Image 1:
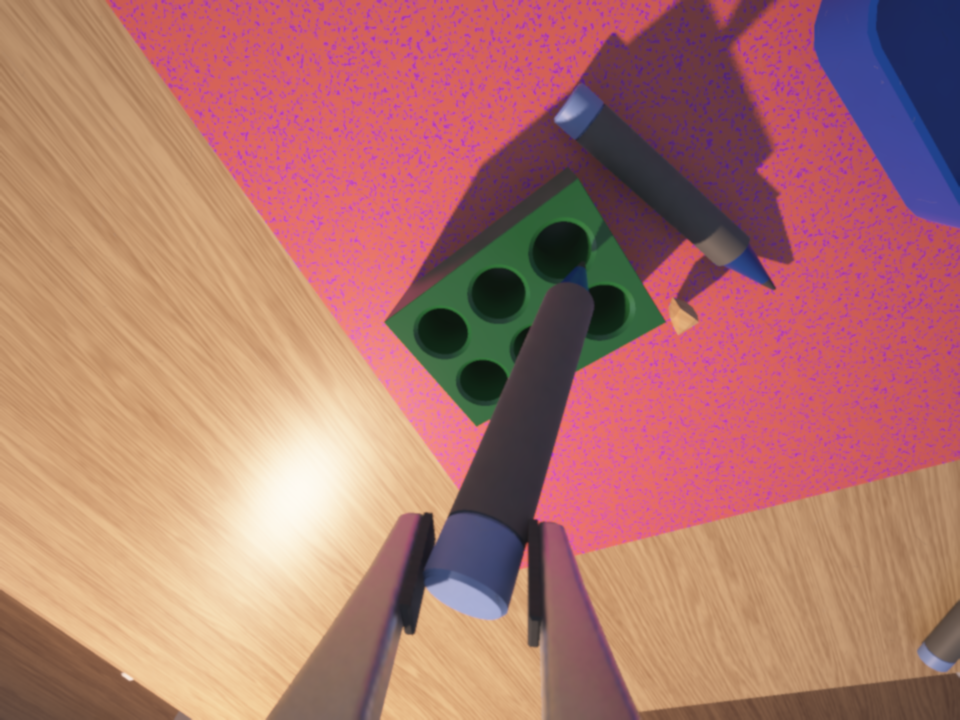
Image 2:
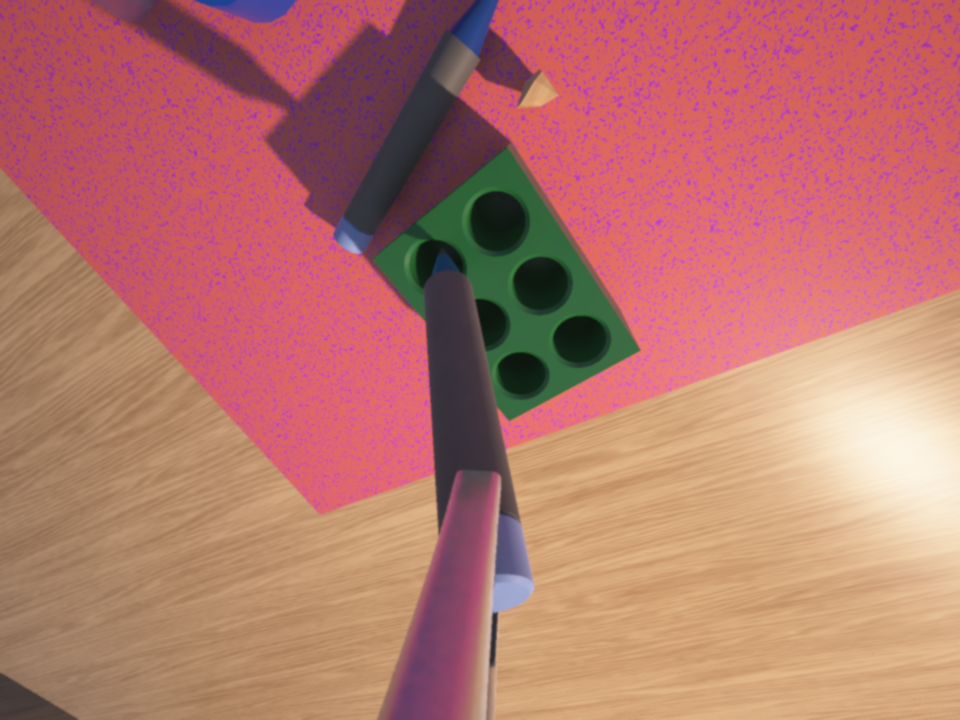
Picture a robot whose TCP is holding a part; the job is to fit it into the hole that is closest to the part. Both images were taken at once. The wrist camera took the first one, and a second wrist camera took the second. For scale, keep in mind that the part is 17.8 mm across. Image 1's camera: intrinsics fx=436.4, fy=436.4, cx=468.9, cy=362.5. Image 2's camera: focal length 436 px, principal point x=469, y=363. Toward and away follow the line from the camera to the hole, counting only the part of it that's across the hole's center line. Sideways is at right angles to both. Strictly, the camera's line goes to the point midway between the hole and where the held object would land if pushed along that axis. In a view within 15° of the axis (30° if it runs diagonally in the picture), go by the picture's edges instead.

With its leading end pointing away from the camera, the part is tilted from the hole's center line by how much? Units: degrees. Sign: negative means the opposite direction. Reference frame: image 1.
-6
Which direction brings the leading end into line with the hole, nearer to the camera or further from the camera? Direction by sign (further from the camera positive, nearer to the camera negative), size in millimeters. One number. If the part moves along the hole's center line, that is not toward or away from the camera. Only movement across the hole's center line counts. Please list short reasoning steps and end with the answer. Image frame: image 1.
Image 1: leading end at x=583, y=263, hole at x=561, y=252
Image 2: leading end at x=442, y=250, hole at x=435, y=268
Let g be the gap along the axis, d the offset away from image 1's camera, and s the offset to the right in image 1
s ≈ 6.4 mm
In image 1 it looks 6.8 mm out along the axis: 0.26 g + 0.96 d - 0.06 s = 6.8
In image 2 it looks -8.0 mm out along the axis: 0.34 g - 0.79 d - 0.51 s = -8.0
Solving: g = 2.1 mm, d = 6.9 mm
Answer: -6.9
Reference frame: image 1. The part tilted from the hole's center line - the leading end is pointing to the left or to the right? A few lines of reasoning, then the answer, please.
Leading end at x=583, y=263
50 mm back along its center line: x=556, y=335
If it were straight, that would be at x=601, y=308
The difference has a component of 50.9 px to the left
At about 3.26 px/mm, that's 50.9 / 3.26 = 15.6 mm
Its rear end leans asin(15.6 / 50) = 18° that way, so its leading end points to the right
Answer: Right
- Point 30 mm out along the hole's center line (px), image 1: x=567, y=274
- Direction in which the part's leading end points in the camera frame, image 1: [0.35, -0.63, 0.69]
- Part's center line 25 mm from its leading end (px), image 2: x=446, y=282
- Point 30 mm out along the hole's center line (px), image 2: x=420, y=292
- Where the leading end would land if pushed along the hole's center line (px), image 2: x=443, y=248
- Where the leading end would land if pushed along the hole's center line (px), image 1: x=582, y=261
